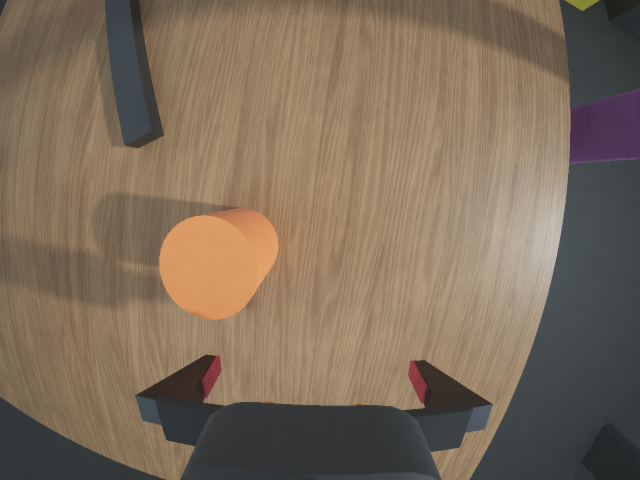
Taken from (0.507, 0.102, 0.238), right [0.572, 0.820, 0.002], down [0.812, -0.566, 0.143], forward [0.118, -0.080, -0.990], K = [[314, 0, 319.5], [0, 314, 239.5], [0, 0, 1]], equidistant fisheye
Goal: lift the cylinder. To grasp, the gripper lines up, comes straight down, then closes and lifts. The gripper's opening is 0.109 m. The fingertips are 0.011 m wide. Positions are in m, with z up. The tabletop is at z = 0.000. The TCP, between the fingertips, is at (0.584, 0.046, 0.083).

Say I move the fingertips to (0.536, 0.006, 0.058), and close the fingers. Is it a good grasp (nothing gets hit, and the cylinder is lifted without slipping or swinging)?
No.

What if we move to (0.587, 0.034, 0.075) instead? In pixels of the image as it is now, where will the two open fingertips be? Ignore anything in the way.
(214, 367) and (391, 374)

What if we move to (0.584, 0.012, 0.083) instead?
(184, 384) and (360, 396)
